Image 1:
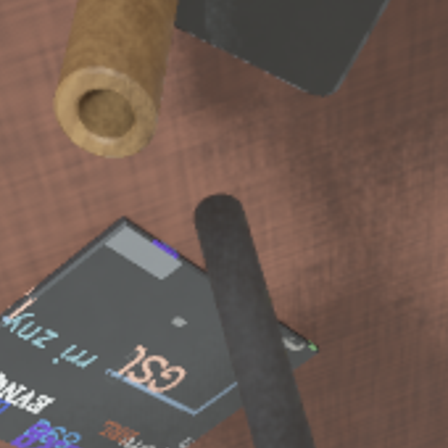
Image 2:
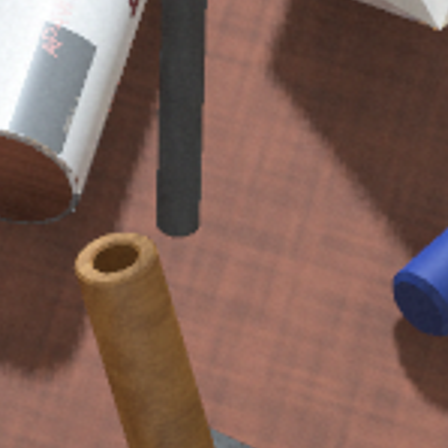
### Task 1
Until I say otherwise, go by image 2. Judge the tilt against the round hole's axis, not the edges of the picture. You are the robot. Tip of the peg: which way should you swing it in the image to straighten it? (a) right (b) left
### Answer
a
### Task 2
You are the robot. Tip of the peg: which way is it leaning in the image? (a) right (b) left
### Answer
b
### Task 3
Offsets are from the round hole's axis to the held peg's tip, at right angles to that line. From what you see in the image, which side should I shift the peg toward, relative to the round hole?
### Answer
The left
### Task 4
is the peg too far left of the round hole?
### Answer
no
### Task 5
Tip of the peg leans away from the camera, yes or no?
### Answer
Yes
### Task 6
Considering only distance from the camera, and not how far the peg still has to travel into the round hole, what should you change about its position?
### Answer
Move it farther from the camera
